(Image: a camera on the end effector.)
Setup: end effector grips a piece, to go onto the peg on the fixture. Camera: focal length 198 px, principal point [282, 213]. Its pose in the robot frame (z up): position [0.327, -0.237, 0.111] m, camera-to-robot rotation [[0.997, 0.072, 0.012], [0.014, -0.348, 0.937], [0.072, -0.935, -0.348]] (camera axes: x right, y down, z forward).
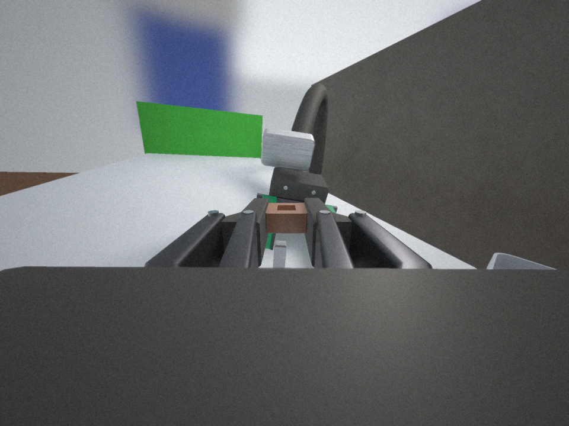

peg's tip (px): [280, 242]
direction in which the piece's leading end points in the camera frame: [0.00, 0.95, 0.30]
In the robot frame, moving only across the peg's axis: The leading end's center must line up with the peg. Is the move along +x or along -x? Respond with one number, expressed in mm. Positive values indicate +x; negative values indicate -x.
-2.7
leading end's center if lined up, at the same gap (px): [281, 226]
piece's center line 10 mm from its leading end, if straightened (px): [287, 210]
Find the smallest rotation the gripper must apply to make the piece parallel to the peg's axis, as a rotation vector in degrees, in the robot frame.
[3, 4, 0]
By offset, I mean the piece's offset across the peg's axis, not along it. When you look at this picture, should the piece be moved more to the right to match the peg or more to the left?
left
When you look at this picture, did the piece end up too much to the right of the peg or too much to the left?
right
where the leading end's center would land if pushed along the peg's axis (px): [284, 242]
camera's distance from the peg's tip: 12.3 cm
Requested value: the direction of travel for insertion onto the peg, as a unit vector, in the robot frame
[0.00, 0.00, -1.00]
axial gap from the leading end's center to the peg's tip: 11.2 mm
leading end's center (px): [286, 226]
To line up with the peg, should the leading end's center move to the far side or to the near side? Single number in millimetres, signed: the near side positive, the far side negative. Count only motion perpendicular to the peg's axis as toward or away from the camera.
+1.0
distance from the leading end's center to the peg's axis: 2.8 mm
